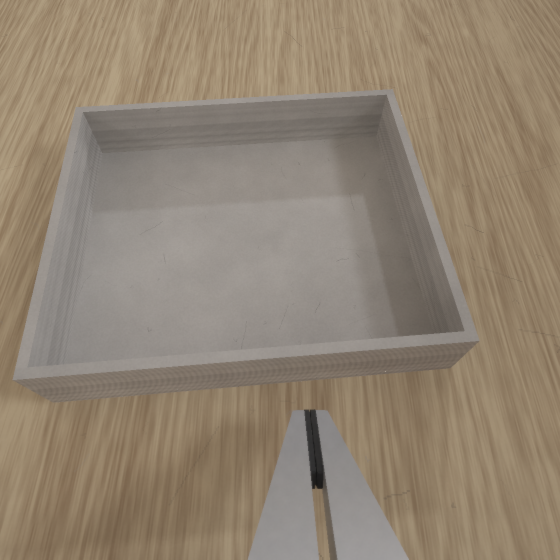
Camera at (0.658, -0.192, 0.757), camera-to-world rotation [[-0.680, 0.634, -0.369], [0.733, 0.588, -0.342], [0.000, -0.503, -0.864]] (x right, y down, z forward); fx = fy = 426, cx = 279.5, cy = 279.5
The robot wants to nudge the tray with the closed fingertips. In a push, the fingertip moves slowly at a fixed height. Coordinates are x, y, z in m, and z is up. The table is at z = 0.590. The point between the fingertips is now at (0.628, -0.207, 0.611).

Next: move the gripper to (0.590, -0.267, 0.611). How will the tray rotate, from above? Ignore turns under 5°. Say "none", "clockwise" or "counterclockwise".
none
